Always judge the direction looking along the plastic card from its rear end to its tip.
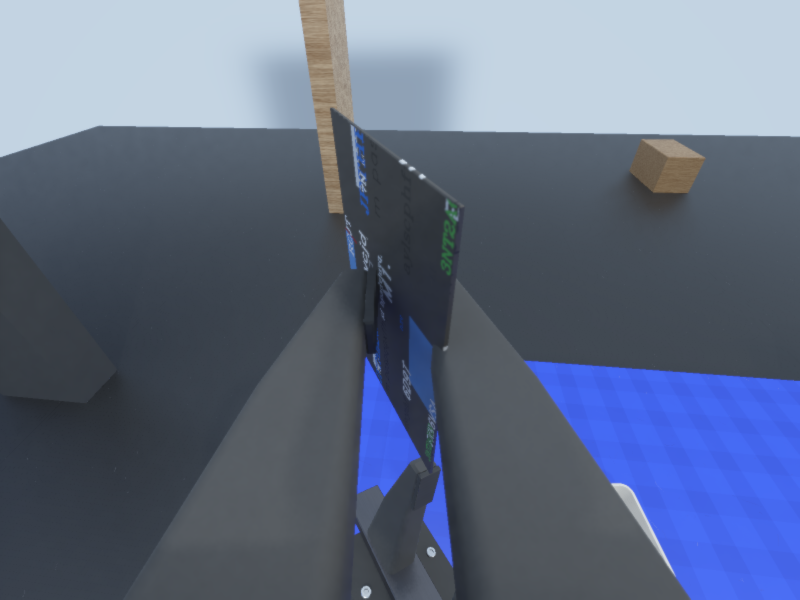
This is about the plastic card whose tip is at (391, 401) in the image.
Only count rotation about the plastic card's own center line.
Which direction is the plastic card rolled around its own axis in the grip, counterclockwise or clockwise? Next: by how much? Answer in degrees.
Counterclockwise, 25.1°
